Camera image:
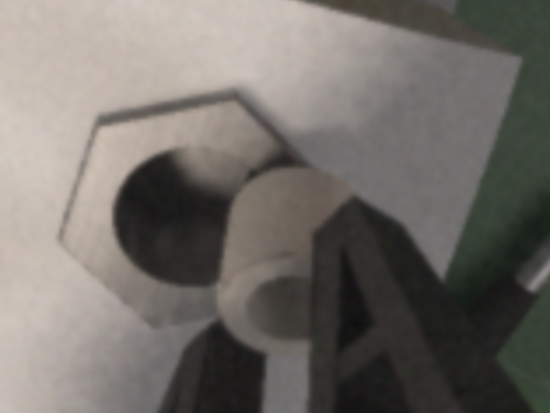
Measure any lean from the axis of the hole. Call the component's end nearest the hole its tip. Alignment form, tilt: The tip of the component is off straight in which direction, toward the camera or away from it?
The tip is off straight by 11.7° toward the camera.
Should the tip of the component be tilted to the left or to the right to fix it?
The tip should be tilted to the left.
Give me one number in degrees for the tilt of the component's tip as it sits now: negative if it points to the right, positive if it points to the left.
-12.8°
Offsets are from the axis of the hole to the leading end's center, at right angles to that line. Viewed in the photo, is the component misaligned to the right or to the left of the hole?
Right
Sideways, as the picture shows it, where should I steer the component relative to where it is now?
Further left
